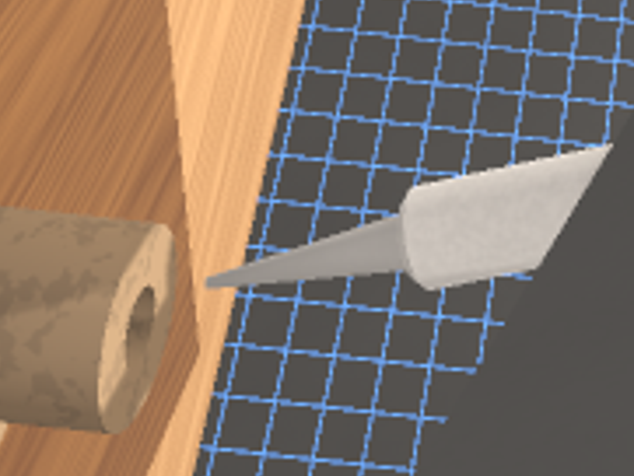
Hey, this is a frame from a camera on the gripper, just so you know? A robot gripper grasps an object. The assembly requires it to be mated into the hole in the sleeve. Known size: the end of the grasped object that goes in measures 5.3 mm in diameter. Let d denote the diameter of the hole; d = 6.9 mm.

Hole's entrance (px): [140, 326]
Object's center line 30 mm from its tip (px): [516, 218]
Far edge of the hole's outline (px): [152, 327]
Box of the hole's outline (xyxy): [124, 285, 155, 368]
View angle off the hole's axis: 73 degrees
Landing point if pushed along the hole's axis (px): [178, 280]

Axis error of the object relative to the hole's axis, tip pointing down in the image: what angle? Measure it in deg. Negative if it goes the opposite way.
16

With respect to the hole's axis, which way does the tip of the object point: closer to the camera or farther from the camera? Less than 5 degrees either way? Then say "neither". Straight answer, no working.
Farther

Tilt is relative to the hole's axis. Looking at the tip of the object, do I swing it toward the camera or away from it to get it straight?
Toward

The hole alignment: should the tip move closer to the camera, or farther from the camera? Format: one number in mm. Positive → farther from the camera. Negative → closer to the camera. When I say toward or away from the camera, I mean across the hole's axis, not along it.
-8.2

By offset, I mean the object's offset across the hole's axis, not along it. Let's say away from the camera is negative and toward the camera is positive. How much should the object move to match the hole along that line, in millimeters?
+8.2 mm
